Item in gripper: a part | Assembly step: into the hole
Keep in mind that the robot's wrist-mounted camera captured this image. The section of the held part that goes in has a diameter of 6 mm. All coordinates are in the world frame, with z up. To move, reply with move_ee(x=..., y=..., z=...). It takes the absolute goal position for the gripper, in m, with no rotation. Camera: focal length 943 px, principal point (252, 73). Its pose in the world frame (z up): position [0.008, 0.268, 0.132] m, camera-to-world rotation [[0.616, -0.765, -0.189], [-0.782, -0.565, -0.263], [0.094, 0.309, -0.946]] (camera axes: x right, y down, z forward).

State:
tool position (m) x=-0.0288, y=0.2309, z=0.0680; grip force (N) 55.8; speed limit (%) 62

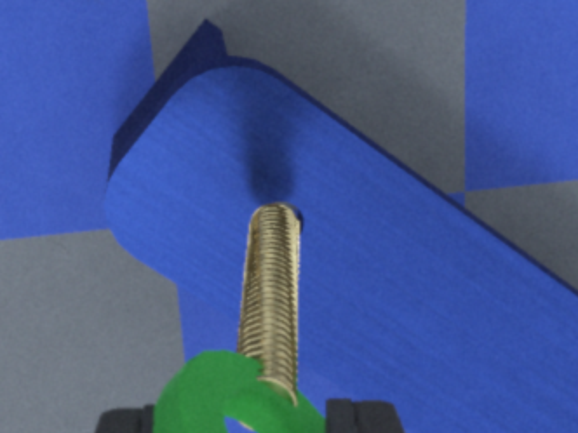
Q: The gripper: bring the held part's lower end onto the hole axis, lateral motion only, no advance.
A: move_ee(x=-0.0303, y=0.2279, z=0.0680)
